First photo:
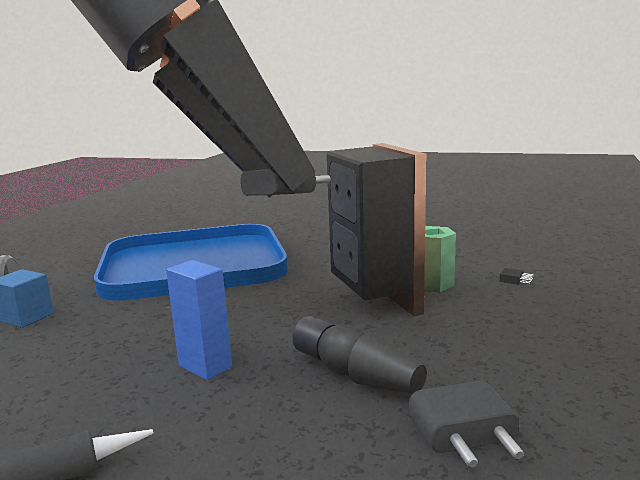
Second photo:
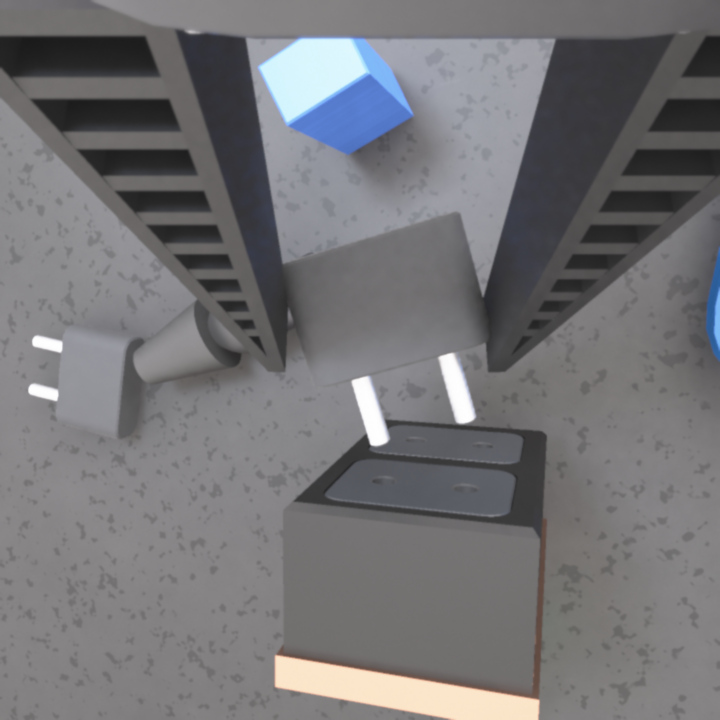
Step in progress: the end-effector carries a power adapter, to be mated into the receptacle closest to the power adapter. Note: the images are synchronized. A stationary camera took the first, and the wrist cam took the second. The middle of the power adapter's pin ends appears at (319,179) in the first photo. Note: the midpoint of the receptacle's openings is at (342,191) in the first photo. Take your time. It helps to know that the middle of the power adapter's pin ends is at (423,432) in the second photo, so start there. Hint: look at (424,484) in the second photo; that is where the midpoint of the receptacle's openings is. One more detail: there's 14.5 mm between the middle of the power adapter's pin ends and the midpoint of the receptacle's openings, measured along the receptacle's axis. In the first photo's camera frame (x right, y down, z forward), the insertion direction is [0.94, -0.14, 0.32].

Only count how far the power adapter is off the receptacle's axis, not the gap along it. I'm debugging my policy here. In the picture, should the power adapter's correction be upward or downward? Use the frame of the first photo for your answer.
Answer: Downward
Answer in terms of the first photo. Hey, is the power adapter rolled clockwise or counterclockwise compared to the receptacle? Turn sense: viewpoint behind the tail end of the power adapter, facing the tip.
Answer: Counterclockwise
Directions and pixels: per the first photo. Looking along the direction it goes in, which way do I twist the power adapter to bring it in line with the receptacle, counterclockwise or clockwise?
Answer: Twist it 10° clockwise.
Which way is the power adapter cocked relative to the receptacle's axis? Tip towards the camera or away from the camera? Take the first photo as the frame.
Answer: Away
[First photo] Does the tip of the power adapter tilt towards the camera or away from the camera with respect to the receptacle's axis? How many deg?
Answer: 17° away
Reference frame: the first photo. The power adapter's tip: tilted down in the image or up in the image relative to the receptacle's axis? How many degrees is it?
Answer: 3° down
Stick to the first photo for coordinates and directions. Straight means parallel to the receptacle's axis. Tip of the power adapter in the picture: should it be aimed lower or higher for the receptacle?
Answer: higher
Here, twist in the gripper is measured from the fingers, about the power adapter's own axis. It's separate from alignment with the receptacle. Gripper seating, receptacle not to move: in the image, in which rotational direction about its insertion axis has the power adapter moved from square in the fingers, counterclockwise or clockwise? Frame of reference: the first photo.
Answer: Clockwise
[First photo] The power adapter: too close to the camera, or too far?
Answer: Too close
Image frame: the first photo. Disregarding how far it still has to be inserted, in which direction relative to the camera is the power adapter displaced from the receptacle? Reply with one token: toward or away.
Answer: toward
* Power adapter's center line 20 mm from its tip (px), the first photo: (291,181)
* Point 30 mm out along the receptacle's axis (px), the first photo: (295,197)
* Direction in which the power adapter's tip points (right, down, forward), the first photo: [0.80, -0.11, 0.58]
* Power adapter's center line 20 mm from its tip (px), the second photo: (397,343)
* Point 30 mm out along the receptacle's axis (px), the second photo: (427,354)
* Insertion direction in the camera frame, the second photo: [-0.01, 0.99, 0.15]
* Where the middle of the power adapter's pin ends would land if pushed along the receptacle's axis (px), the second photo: (421,497)
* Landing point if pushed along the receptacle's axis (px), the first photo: (341,177)
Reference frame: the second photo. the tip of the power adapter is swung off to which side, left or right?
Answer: right
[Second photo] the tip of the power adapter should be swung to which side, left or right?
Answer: left
